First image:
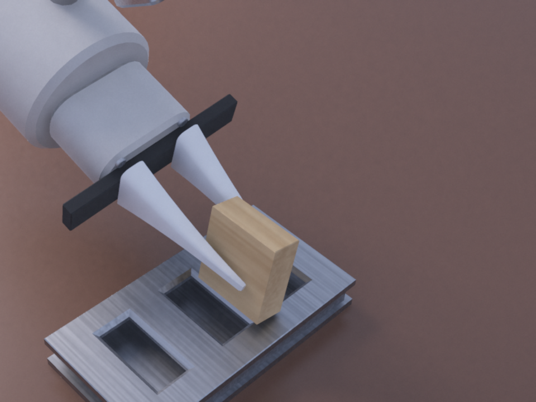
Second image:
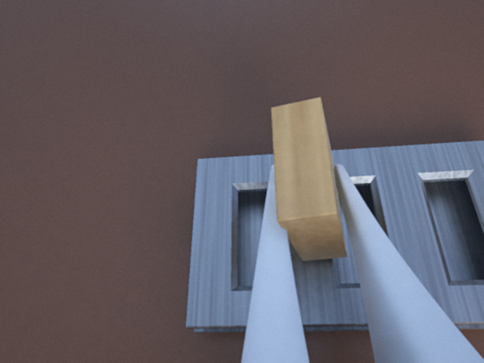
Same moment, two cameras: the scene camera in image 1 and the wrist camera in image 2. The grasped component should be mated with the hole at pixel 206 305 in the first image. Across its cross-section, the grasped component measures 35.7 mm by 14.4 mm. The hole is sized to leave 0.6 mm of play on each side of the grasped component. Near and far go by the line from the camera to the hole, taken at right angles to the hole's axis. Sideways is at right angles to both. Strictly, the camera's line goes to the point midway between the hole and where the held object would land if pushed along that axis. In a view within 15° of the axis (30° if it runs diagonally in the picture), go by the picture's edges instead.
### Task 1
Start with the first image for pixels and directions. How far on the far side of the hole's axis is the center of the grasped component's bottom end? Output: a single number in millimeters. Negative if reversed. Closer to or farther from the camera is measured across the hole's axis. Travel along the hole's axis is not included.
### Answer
4.5

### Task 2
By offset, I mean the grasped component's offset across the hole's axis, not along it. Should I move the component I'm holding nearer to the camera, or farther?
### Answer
I should move it nearer.

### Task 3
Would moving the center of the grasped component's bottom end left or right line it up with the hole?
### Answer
left

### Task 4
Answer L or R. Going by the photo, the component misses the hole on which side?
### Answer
R

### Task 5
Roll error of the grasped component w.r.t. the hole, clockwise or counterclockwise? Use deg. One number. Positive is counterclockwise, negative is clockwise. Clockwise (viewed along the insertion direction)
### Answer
0

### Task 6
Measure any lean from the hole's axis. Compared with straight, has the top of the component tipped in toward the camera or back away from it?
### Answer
It has tipped 9 degrees back away from the camera.

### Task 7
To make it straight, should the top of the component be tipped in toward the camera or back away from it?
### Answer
It should be tipped 9 degrees in toward the camera.

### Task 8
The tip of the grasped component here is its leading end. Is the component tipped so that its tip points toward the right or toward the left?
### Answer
Its tip points toward the left.

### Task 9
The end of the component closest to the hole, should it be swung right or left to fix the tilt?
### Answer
It should be swung right.

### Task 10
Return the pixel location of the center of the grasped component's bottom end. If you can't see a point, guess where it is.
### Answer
(238, 294)

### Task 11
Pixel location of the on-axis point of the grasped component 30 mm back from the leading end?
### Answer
(251, 239)

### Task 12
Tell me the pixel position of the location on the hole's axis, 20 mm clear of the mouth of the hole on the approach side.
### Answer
(207, 273)

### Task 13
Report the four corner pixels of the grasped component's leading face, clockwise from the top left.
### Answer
(198, 277), (221, 266), (280, 311), (256, 325)

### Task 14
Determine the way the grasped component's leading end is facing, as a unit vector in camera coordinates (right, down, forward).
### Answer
[-0.20, 0.81, 0.55]

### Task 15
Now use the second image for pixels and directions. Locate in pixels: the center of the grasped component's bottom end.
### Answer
(319, 209)

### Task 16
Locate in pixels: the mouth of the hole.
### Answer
(357, 227)

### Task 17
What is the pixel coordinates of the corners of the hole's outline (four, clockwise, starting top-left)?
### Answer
(328, 182), (371, 180), (391, 280), (341, 282)

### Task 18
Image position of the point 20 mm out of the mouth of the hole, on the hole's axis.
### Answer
(368, 203)

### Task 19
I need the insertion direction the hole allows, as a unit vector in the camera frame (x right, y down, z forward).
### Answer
[0.12, 0.48, 0.87]

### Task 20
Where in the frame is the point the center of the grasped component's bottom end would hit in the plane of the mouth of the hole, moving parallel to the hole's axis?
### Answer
(318, 212)

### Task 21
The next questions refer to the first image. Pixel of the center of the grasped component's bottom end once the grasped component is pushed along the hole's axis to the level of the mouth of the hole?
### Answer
(238, 298)

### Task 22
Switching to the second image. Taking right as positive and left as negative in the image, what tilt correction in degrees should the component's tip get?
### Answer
-10°

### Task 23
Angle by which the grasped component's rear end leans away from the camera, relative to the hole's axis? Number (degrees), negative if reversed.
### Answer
-5

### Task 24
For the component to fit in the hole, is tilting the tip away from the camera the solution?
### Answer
No
